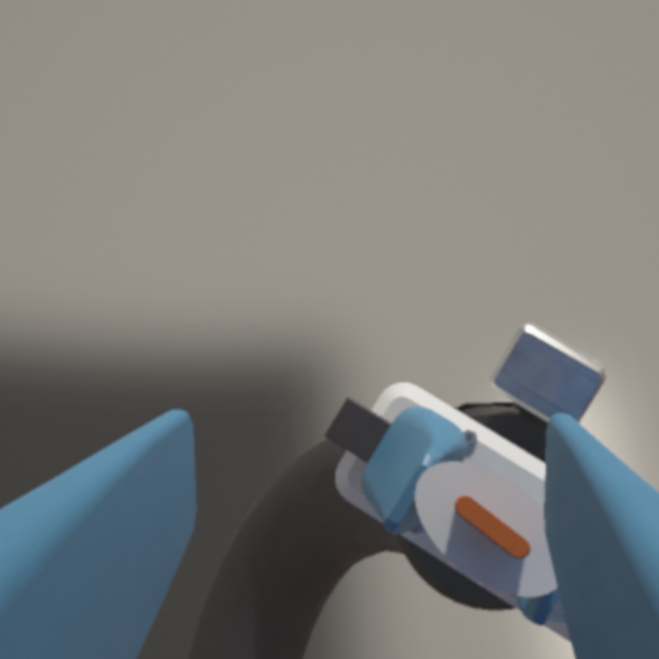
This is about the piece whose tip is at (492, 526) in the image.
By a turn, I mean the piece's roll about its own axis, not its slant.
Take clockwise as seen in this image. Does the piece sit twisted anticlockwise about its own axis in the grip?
no

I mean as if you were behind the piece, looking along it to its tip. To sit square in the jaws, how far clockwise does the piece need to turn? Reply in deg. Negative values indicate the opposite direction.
6

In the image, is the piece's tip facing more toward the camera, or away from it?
toward

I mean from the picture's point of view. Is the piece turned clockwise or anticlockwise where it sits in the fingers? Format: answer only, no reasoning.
clockwise

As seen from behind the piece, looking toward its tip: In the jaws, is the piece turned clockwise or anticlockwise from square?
anticlockwise
